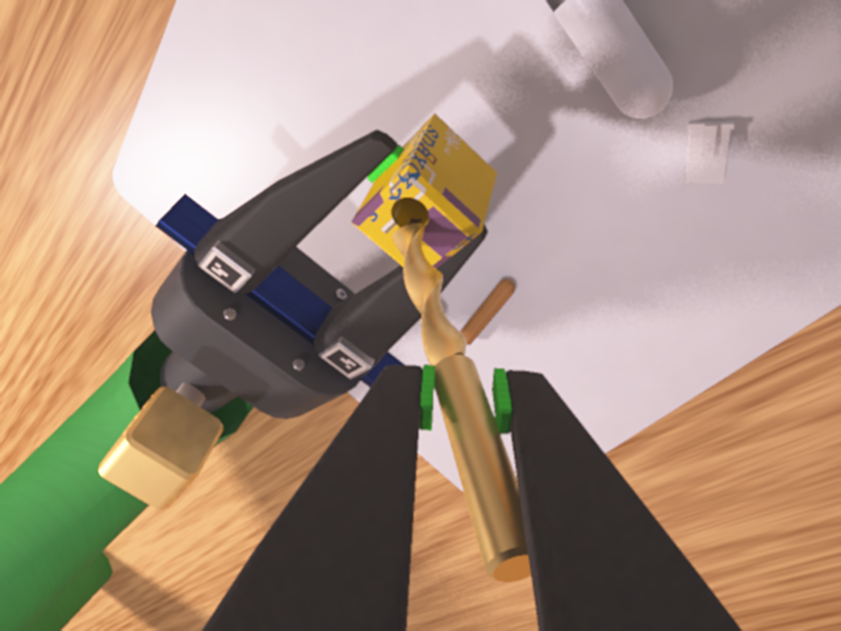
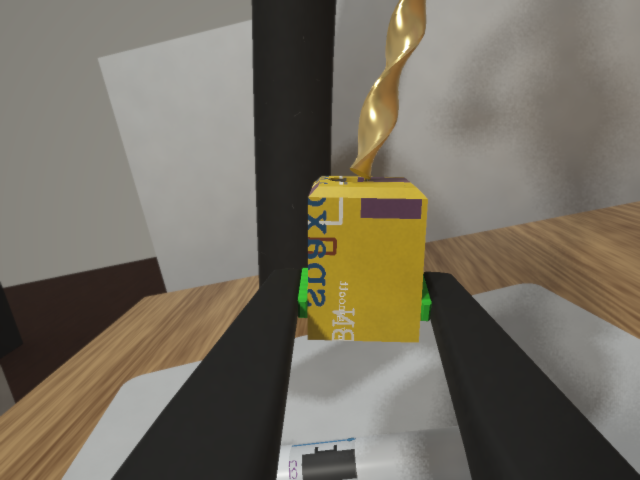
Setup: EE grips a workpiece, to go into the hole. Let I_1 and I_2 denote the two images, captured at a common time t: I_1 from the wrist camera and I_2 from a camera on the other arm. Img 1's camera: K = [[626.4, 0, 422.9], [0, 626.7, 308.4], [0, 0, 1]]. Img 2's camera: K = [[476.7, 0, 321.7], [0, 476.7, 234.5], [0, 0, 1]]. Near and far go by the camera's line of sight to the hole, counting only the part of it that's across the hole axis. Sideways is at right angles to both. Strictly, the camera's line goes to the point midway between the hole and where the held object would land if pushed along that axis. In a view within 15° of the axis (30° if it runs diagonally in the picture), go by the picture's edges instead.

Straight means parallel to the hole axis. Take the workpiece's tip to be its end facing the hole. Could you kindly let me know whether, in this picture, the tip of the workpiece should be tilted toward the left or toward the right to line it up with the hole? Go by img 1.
The tip should be tilted toward the right.
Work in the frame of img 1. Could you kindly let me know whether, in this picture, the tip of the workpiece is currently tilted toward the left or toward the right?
The tip is tilted toward the left.
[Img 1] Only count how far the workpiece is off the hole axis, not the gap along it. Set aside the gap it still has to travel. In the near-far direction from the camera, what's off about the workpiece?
It's too far from the camera.
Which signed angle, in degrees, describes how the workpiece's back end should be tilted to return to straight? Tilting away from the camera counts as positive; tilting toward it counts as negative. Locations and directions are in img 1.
+9°
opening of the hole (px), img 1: [410, 214]
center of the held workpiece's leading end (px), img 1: [408, 231]
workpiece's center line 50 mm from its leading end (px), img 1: [449, 358]
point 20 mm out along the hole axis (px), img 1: [391, 256]
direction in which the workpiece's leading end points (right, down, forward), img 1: [-0.19, -0.62, 0.76]
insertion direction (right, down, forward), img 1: [0.21, -0.62, 0.75]
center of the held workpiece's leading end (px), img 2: [360, 173]
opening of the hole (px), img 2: [348, 179]
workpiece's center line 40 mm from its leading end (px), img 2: [409, 21]
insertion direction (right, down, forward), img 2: [-0.01, 0.97, 0.23]
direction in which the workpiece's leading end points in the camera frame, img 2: [-0.30, 0.95, -0.03]
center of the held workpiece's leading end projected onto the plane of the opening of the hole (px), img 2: [360, 181]
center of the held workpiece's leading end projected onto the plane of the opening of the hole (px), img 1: [410, 228]
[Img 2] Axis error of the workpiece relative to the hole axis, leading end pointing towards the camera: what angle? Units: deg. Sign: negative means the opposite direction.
17
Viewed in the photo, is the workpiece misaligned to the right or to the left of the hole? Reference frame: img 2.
Right
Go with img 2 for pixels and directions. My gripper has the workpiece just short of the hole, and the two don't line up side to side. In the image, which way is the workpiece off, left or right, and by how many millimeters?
Right, 2.8 mm
